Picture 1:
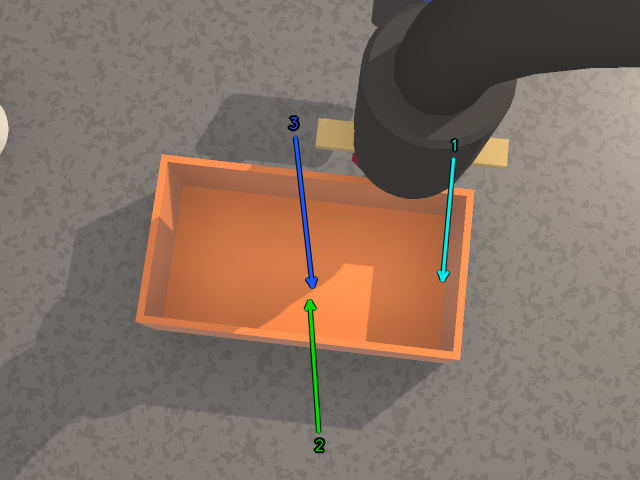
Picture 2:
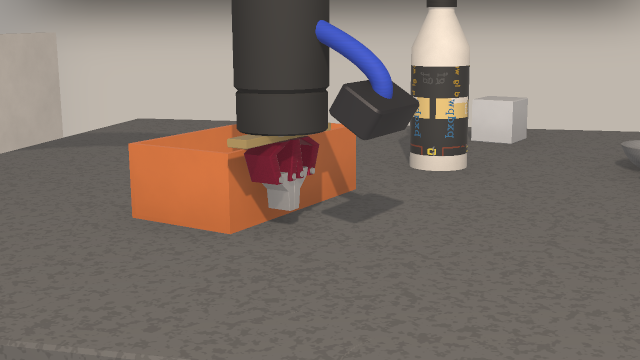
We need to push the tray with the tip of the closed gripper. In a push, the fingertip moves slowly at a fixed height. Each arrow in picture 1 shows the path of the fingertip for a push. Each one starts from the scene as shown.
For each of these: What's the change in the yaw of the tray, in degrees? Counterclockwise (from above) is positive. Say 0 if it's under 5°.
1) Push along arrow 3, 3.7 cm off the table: 0
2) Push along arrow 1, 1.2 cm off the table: -28
